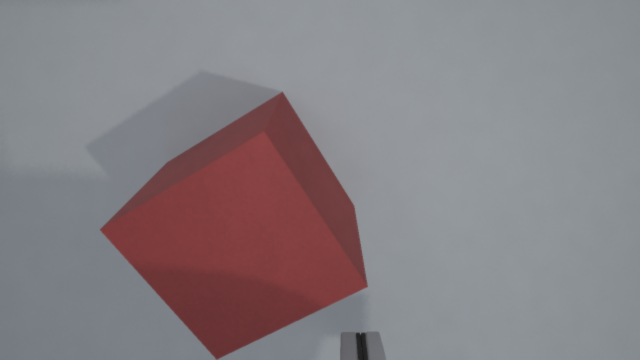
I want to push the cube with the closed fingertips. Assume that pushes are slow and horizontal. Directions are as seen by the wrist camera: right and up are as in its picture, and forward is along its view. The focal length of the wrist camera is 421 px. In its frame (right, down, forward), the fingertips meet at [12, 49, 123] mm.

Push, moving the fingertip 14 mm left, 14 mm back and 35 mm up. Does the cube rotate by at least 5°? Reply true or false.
true
